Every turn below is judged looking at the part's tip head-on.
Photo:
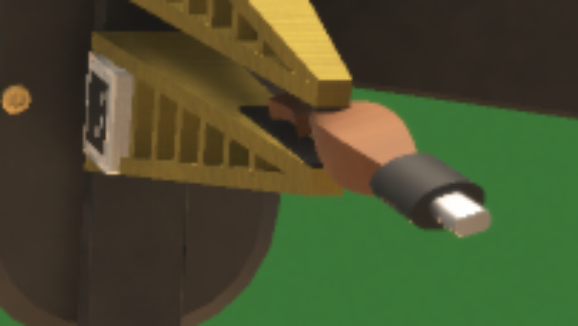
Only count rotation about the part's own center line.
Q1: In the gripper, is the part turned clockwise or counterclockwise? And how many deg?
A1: 17 degrees counterclockwise

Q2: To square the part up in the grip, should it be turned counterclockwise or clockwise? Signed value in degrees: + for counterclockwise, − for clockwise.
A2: -17
